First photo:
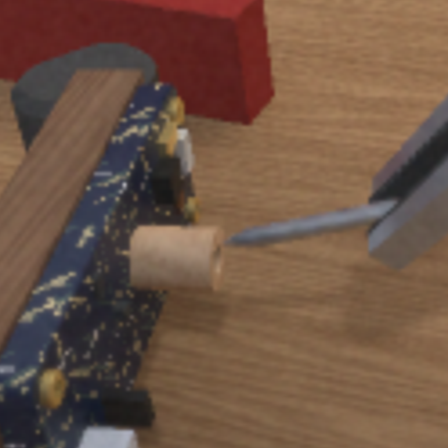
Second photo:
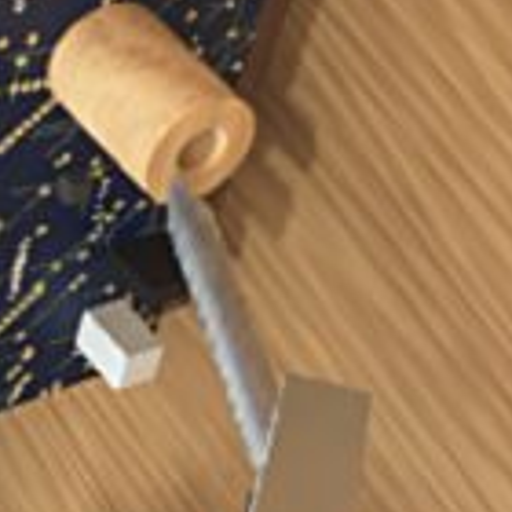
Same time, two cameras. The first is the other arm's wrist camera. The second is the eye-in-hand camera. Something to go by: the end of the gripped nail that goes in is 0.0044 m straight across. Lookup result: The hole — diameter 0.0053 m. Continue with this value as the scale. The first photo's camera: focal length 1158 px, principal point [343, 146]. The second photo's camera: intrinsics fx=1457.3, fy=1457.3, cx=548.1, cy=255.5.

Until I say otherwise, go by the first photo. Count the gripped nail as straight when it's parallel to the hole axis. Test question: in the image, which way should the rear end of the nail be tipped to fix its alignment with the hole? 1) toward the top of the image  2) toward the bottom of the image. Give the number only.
2
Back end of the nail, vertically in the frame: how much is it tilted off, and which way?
11°, up
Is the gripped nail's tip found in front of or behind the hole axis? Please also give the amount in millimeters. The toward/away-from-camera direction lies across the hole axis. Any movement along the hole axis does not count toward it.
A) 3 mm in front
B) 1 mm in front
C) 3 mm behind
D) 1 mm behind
A
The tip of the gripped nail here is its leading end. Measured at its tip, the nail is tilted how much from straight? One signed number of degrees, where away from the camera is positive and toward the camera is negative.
+17°
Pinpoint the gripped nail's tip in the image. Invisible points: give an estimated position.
[222, 243]
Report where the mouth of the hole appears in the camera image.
[218, 260]
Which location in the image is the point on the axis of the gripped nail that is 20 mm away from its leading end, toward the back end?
[308, 226]
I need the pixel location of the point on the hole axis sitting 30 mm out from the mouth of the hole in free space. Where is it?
[362, 265]
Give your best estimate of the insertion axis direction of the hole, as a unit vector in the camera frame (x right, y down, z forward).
[-0.99, -0.02, 0.14]
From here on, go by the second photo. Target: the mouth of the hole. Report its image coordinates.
[201, 152]
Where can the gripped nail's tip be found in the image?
[172, 170]
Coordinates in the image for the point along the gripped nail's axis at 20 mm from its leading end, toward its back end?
[229, 326]
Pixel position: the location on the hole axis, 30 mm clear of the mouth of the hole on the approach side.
[394, 345]
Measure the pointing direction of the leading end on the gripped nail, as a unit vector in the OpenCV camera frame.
[-0.40, -0.74, 0.54]
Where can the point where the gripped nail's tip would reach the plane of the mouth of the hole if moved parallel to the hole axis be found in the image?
[163, 161]
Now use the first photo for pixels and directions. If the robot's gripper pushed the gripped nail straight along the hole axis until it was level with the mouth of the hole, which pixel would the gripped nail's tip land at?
[215, 243]
